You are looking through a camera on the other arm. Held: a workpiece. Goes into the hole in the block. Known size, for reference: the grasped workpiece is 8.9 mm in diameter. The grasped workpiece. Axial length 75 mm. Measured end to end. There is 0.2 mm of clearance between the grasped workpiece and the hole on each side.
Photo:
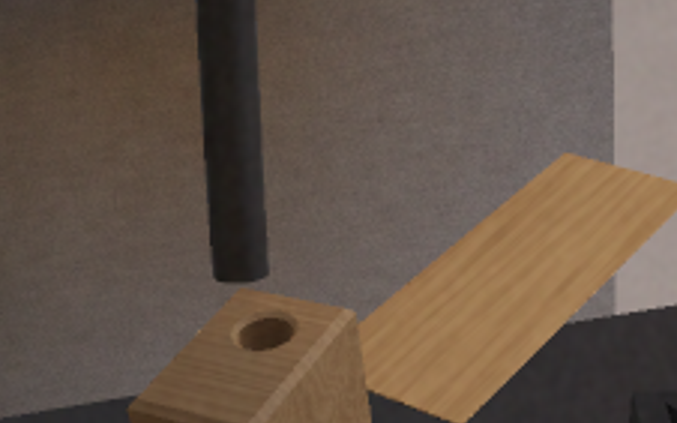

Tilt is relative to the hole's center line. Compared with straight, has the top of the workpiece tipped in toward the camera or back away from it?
It has tipped 12 degrees back away from the camera.
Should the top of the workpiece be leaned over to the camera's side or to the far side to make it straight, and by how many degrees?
To the camera's side, 12 degrees.
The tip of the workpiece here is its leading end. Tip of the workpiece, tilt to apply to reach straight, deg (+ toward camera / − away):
-12°
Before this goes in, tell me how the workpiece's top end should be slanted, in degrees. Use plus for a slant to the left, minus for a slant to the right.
+6°
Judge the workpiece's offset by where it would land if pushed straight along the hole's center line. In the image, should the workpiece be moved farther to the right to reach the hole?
Yes
